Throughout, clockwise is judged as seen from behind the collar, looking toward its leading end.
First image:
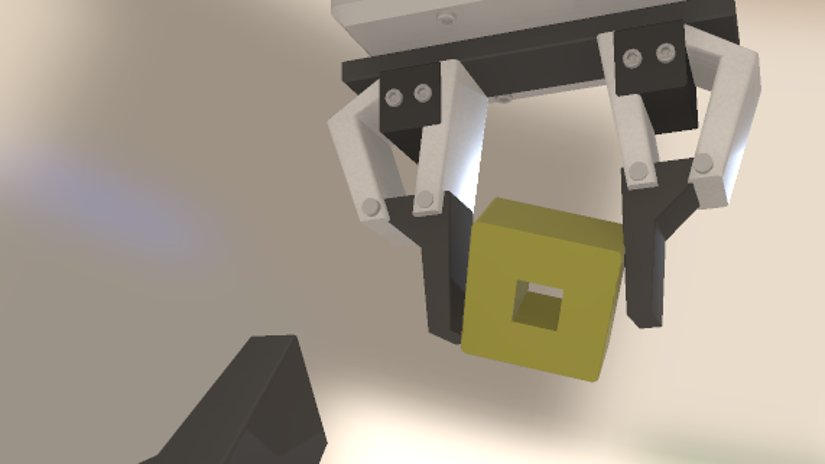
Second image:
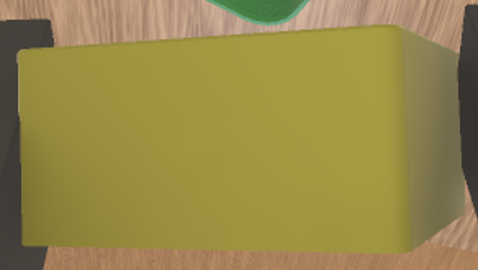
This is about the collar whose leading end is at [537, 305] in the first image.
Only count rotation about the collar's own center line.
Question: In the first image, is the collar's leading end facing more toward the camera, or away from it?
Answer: Toward
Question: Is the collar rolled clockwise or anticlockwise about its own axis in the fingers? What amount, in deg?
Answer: Anticlockwise, 20°
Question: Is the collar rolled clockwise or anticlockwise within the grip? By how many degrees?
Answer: Anticlockwise, 20°
